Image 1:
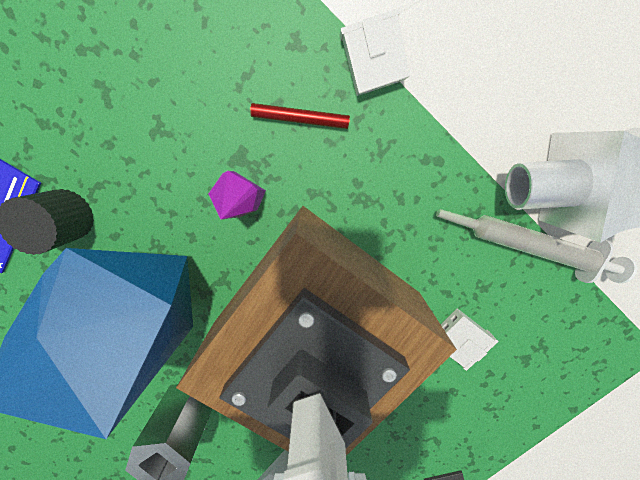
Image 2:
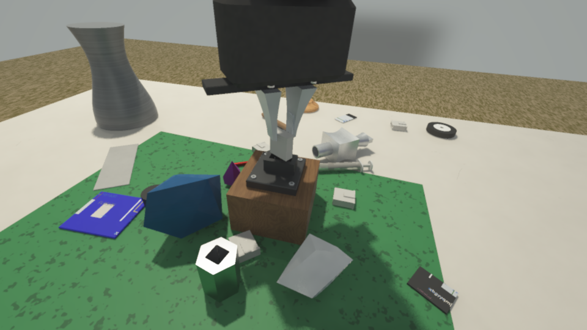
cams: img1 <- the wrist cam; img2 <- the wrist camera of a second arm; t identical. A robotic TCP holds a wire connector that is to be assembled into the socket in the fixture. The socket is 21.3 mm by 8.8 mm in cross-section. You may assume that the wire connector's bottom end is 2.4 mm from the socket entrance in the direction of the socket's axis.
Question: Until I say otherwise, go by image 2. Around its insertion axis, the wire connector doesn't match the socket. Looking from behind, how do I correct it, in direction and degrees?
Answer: Counter-clockwise by 30°

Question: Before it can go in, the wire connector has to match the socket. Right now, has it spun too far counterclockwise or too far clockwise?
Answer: clockwise

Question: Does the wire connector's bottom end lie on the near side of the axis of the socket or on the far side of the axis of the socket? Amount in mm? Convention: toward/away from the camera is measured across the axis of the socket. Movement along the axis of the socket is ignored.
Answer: 0.0 mm

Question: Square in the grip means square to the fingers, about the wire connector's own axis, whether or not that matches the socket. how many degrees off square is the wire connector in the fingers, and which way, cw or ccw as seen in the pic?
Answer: 22° ccw
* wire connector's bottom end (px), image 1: (320, 422)
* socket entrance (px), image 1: (320, 416)
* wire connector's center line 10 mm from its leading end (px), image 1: (320, 452)
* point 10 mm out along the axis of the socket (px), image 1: (320, 444)
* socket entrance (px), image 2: (280, 157)
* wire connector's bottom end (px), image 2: (280, 155)
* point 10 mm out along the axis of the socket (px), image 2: (281, 148)
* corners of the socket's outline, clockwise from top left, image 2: (271, 153), (292, 156), (290, 161), (268, 158)
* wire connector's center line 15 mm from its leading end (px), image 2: (281, 141)
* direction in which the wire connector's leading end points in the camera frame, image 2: [-0.04, 0.82, 0.57]
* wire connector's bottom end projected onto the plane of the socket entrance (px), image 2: (280, 157)
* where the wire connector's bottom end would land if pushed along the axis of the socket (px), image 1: (320, 416)
